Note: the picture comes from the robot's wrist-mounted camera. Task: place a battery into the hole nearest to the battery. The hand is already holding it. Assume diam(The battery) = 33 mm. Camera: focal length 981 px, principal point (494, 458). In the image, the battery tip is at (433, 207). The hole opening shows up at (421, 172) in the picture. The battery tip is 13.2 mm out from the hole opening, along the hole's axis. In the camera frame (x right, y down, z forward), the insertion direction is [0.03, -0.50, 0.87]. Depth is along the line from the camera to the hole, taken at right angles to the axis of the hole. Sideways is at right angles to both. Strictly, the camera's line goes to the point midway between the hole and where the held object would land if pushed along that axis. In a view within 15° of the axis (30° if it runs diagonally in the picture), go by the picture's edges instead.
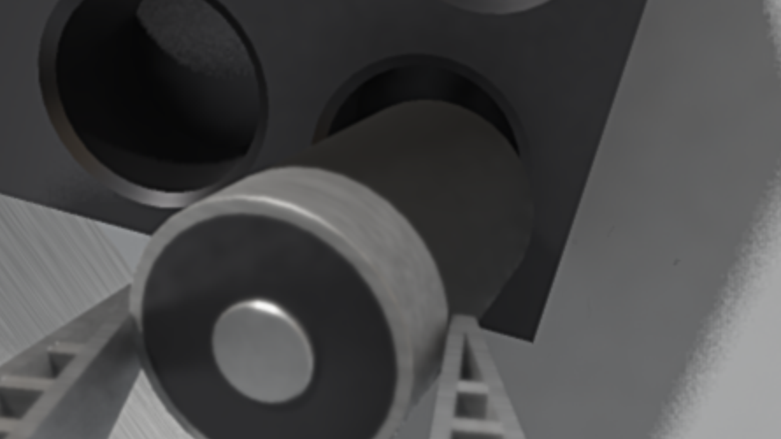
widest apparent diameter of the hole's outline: 205 px
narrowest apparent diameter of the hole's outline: 194 px
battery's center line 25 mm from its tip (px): (380, 253)
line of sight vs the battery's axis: 23 deg
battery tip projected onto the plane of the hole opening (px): (439, 186)
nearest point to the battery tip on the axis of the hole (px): (413, 193)
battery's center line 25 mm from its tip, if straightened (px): (418, 257)
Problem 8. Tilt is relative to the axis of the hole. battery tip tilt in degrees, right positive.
12
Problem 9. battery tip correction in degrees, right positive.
-12
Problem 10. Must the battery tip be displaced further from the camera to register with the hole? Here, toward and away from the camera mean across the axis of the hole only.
no
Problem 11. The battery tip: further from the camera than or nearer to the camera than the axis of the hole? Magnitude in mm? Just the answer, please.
1.0 mm further
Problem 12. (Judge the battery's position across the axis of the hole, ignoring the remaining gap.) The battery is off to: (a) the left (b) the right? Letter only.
b
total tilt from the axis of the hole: 12 deg
